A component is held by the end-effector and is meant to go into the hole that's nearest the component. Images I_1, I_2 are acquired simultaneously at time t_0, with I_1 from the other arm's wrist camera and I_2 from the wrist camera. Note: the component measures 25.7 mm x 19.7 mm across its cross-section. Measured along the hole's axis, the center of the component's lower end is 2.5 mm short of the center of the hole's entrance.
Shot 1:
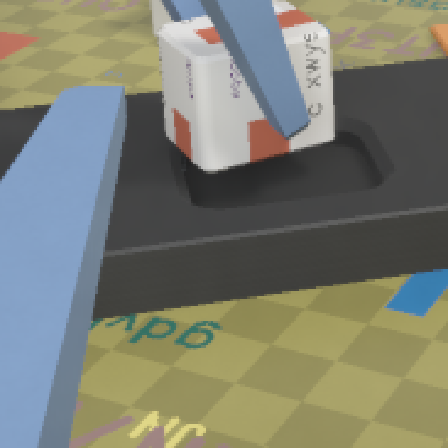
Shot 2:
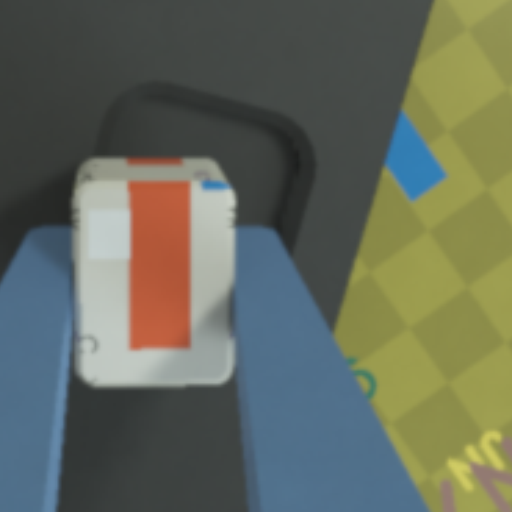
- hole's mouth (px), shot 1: [279, 159]
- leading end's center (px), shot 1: [250, 138]
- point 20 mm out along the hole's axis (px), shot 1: [273, 53]
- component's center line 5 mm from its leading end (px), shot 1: [248, 112]
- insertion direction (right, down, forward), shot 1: [0.04, 0.94, 0.33]
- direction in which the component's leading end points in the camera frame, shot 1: [0.04, 0.94, 0.33]
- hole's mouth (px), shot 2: [188, 224]
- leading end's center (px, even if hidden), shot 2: [149, 248]
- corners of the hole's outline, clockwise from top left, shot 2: [126, 85], [312, 136], [248, 357], [65, 310]
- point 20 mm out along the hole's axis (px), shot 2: [198, 255]
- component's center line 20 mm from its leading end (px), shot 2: [154, 283]
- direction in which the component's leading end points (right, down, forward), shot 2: [-0.03, -0.14, 0.99]
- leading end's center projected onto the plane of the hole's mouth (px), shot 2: [148, 244]
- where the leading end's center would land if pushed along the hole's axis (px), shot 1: [251, 151]
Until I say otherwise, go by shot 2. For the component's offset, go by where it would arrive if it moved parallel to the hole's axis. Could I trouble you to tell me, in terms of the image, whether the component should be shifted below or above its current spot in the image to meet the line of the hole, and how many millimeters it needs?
Above, 2.9 mm
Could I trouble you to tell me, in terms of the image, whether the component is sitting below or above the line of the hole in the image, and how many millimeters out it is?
Below, 2.9 mm
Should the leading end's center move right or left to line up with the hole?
right
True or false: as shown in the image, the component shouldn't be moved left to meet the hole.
True
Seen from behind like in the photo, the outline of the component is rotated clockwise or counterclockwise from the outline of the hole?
counterclockwise
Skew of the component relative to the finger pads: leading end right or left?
left
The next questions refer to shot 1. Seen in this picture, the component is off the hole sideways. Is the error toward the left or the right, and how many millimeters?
Toward the left, 4.9 mm
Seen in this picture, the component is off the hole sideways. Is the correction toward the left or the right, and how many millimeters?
Toward the right, 4.9 mm
